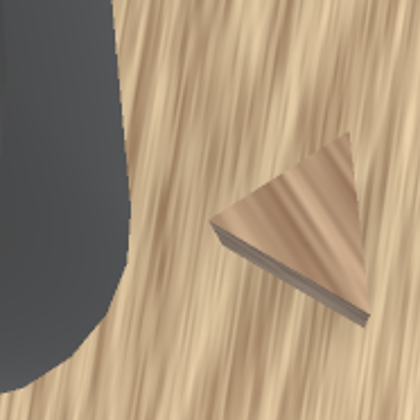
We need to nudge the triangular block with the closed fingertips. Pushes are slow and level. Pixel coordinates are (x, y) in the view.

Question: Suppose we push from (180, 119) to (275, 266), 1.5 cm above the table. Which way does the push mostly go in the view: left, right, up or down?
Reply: down

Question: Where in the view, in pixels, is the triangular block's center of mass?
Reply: (310, 234)

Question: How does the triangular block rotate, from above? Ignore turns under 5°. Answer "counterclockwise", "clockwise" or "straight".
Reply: counterclockwise
